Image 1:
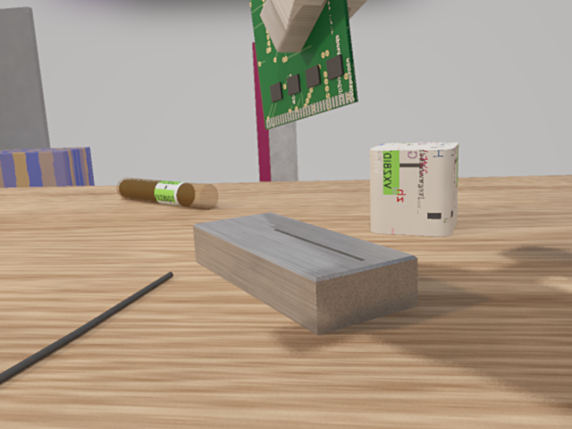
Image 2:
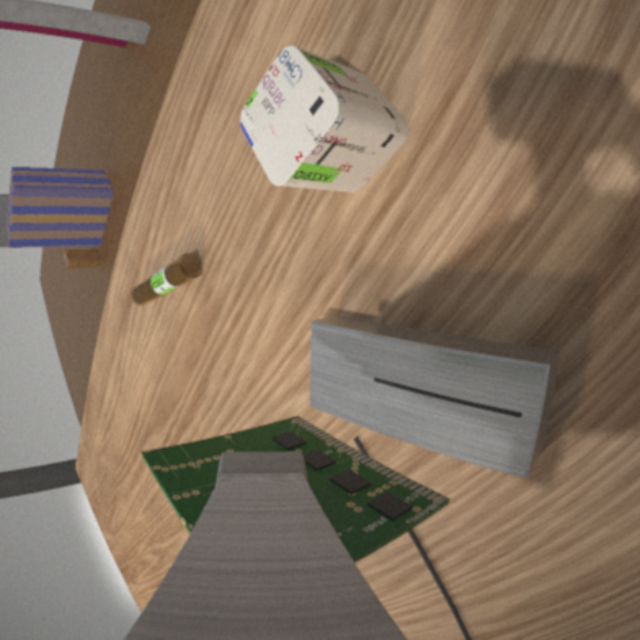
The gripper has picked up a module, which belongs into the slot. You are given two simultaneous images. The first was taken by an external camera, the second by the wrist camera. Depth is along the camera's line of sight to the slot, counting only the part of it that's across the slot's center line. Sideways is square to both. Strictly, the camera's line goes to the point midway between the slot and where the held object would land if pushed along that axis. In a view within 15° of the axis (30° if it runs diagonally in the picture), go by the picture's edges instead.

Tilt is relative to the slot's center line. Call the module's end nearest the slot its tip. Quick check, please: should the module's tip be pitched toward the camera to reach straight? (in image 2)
No
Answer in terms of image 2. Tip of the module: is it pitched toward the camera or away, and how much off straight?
Toward, 6.3°
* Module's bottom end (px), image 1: x=306, y=117
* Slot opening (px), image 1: x=313, y=243
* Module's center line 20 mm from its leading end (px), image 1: x=299, y=65
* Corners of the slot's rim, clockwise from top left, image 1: x=273, y=229, x=277, y=229, x=364, y=259, x=360, y=260
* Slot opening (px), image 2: x=442, y=397
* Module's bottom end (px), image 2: x=361, y=454
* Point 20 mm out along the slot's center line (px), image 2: x=415, y=415
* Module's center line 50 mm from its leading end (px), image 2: x=199, y=511
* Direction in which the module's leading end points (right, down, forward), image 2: [0.86, -0.01, 0.52]
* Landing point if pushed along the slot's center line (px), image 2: x=441, y=401
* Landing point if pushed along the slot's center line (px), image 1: x=310, y=243
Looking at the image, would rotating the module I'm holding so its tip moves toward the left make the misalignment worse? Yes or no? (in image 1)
No
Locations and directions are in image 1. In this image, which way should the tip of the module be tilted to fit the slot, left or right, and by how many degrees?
Left, 4.8 degrees
